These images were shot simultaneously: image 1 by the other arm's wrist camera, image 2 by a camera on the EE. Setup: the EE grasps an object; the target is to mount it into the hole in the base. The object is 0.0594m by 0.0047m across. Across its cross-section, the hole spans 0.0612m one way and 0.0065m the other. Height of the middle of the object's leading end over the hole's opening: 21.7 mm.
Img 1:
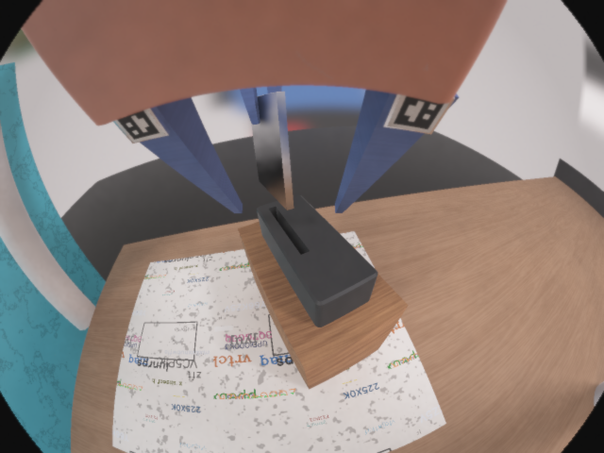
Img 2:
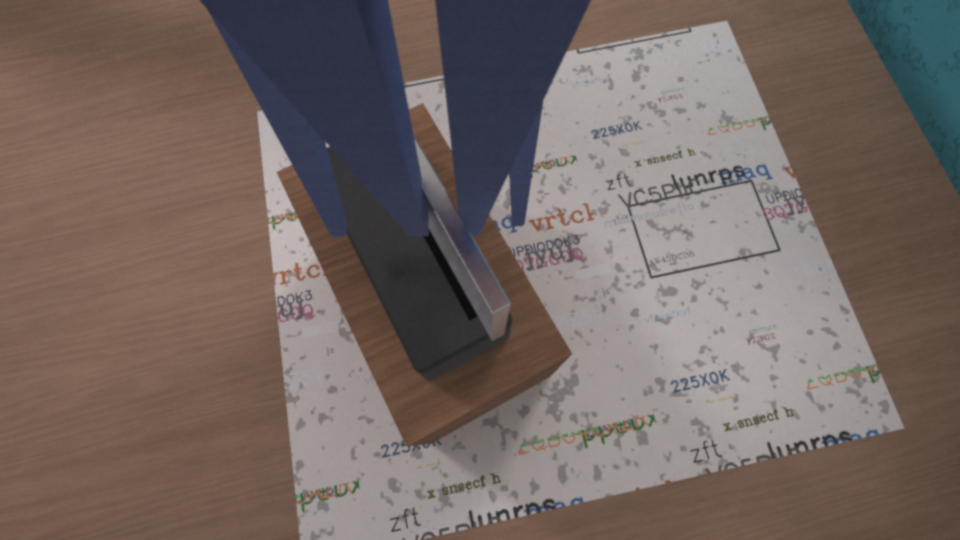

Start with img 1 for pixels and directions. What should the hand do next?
Swing the object's top 5° closer to the camera, pivoting on its bottom. Move the object 6 mm right and 14 mm closer to the camera. Then guide it straight in.
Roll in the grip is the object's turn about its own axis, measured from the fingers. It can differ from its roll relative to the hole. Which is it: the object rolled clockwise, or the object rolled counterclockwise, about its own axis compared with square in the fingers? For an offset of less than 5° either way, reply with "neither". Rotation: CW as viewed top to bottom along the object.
Counterclockwise
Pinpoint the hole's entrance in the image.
(286, 226)
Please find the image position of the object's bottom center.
(273, 192)
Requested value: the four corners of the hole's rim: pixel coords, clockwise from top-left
(268, 208), (275, 206), (309, 251), (300, 254)
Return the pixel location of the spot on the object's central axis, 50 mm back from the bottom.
(265, 124)
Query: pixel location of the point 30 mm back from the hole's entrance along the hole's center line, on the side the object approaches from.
(281, 190)
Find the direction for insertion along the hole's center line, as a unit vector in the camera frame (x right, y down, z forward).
[0.06, 0.78, 0.62]
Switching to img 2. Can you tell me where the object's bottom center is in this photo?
(457, 265)
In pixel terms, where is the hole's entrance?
(440, 252)
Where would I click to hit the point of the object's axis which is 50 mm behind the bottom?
(445, 223)
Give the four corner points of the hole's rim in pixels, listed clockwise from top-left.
(400, 195), (414, 188), (484, 313), (469, 321)
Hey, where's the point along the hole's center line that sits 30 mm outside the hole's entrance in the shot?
(433, 223)
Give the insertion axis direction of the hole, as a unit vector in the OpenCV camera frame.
[0.02, 0.30, 0.95]
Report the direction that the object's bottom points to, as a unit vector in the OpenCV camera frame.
[0.02, 0.22, 0.98]
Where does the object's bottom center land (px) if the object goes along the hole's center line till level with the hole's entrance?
(460, 282)
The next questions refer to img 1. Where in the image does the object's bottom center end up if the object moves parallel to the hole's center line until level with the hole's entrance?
(277, 217)
